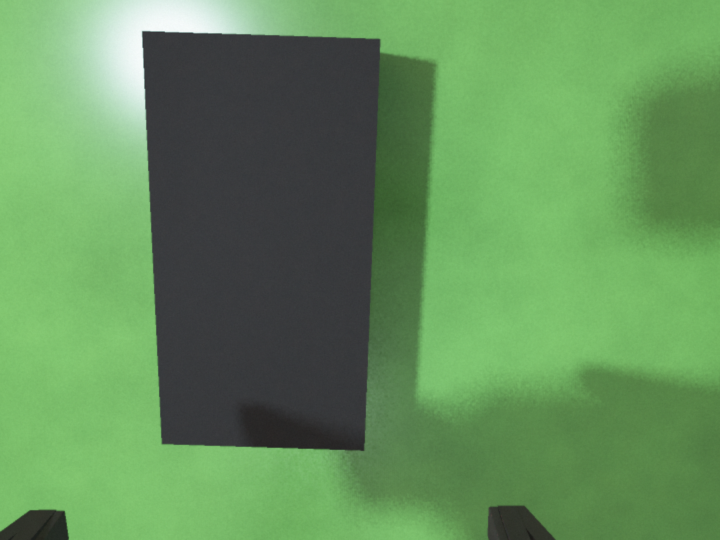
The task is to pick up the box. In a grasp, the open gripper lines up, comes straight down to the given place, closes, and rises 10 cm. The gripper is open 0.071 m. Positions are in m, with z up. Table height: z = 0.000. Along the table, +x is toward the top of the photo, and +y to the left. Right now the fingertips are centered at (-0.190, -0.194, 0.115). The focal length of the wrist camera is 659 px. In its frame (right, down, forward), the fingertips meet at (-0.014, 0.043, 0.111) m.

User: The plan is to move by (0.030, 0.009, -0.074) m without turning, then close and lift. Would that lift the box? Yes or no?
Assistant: Yes

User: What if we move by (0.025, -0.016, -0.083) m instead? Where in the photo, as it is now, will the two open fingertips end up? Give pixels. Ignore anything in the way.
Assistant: (242, 261) and (495, 258)

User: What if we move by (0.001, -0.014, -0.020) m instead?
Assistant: (179, 454) and (537, 450)
